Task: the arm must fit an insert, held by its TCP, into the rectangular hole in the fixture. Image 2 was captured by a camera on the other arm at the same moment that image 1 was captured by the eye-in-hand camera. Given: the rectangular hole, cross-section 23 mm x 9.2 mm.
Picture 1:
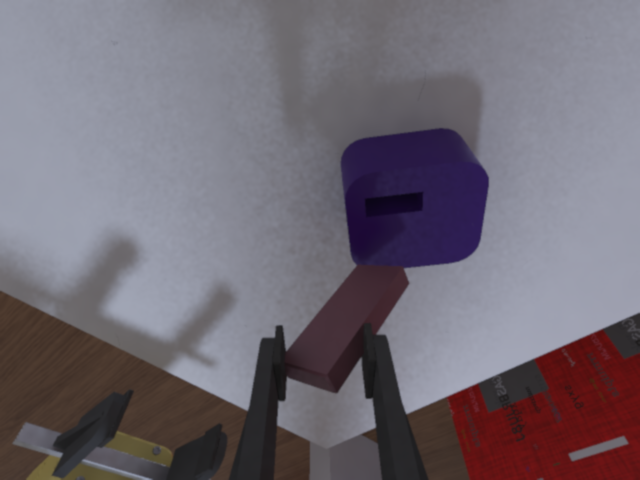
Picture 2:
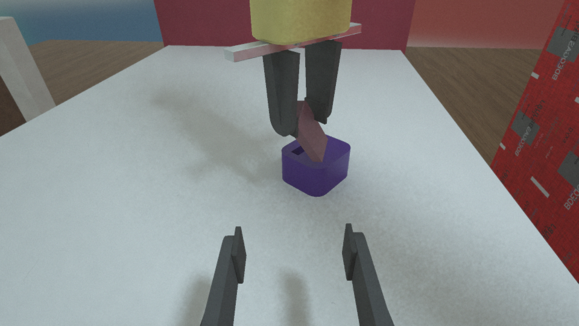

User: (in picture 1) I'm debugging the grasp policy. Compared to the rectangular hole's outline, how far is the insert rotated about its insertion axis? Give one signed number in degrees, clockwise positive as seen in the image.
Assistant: -19°

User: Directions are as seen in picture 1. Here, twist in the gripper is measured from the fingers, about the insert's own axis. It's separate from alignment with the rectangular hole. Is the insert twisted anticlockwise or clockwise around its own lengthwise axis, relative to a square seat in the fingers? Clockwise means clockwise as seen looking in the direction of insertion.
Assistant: Anticlockwise

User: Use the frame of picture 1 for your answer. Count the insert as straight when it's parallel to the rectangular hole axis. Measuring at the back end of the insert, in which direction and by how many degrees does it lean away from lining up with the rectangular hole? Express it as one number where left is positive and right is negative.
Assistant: +34°

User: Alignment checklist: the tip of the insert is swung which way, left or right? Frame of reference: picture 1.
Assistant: right

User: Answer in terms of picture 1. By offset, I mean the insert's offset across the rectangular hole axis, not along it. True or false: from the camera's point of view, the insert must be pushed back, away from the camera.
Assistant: False

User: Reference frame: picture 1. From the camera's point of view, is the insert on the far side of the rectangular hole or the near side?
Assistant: The far side
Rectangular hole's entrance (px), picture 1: (394,204)
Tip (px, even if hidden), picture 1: (383,272)
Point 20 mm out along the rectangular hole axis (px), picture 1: (402,235)
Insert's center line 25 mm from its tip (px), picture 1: (353,313)
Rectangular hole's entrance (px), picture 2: (302,148)
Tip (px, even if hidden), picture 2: (320,150)
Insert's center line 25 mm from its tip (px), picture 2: (311,135)
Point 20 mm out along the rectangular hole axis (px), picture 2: (302,129)
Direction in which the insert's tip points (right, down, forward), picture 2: [0.39, 0.44, 0.81]
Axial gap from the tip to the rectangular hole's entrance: 11.5 mm
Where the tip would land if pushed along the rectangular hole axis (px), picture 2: (320,161)
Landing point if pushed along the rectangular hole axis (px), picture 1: (379,254)

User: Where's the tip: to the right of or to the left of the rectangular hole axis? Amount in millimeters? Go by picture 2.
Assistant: 16.5 mm right

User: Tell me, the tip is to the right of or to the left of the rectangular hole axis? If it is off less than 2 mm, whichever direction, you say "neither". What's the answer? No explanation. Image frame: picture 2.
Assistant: Right
